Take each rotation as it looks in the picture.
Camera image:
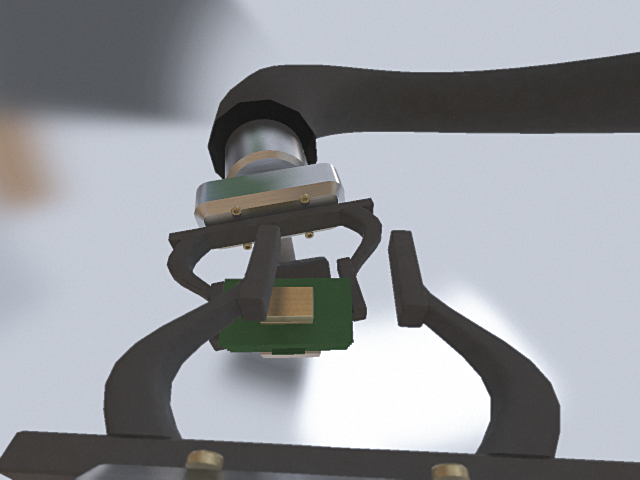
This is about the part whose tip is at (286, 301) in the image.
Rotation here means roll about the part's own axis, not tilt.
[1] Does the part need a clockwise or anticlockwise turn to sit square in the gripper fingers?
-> Anticlockwise
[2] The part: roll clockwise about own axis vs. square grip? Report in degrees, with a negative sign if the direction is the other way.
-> 10.6
